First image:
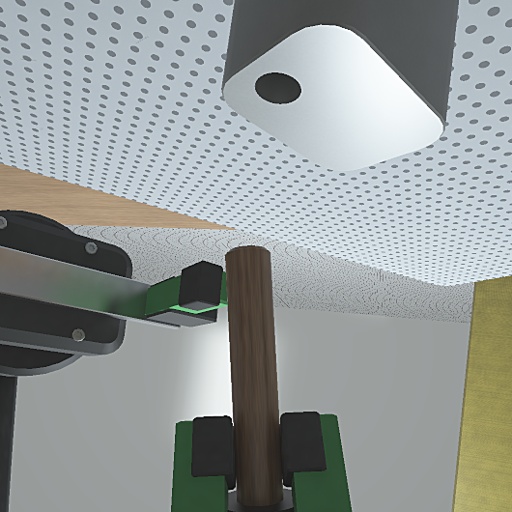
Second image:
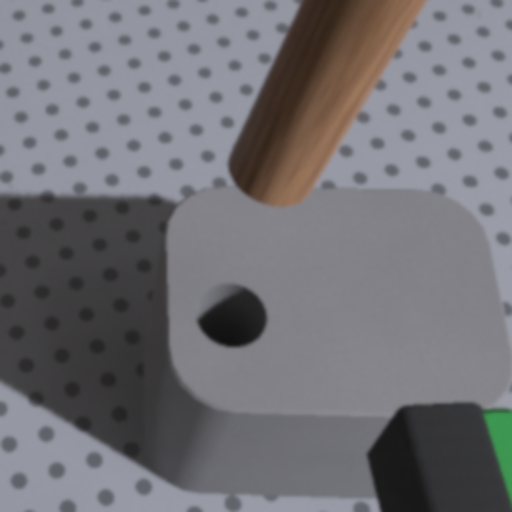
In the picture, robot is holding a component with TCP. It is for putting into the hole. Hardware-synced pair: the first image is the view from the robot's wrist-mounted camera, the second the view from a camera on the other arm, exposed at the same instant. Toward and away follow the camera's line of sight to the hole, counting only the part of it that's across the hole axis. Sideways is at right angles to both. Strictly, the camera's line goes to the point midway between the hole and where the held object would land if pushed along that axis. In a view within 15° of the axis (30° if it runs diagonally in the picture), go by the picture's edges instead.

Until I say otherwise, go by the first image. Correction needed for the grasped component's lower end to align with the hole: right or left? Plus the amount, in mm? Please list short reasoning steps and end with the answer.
Tip at [247, 250], hole at [277, 89]
Gap along the axis ≈ 46.1 mm
Pushed straight in, it lands at [270, 86]
Its miss has a component of 7.5 px left
Scale that way ≈ 3.67 px/mm
Offset = 7.5 / 3.67 = 2.0 mm
Final answer: Right, 2.0 mm
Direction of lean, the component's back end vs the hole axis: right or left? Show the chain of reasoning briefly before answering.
Tip at [247, 250]
50 mm back along its center line: [257, 441]
If it were straight, that would be at [221, 440]
The difference has a component of 36.0 px right
At about 3.88 px/mm, that's 36.0 / 3.88 = 9.3 mm
Its back end leans asin(9.3 / 50) = 11° that way, so its tip points left
Final answer: Right
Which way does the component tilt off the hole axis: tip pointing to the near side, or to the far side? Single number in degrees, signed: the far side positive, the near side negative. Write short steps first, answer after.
If it were straight, the component would be seen about 73° from end-on
It's seen about 75° from end-on
Its back end leans 75 - 73 = 2° to the far side, so its tip points to the near side
Final answer: -2
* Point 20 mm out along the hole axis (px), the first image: [268, 159]
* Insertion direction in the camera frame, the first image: [0.14, -0.99, 0.07]
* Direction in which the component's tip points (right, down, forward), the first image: [-0.05, -1.00, 0.05]
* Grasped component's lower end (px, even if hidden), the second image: [267, 176]
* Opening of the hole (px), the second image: [231, 315]
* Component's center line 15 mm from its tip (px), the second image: [308, 101]
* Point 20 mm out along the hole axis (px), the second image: [250, 262]
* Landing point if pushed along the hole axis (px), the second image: [219, 318]
